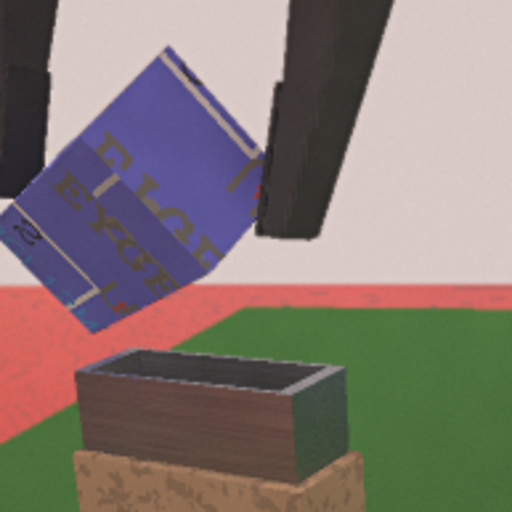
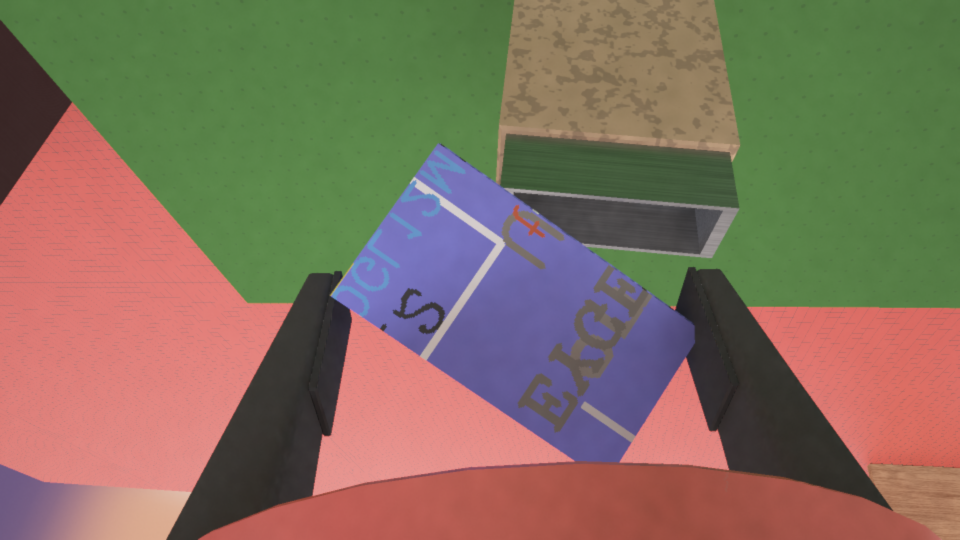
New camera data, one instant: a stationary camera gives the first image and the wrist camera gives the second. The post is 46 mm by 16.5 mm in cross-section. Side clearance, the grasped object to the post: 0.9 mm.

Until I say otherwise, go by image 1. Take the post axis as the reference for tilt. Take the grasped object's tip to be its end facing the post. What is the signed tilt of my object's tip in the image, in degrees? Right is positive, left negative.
38°
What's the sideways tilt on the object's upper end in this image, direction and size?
Left, 38°
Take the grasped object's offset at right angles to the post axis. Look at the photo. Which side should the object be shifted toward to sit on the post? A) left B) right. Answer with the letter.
B
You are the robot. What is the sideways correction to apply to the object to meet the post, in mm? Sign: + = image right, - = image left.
+2 mm
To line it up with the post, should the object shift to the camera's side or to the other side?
the camera's side
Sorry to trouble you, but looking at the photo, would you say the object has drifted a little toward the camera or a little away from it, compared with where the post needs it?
away
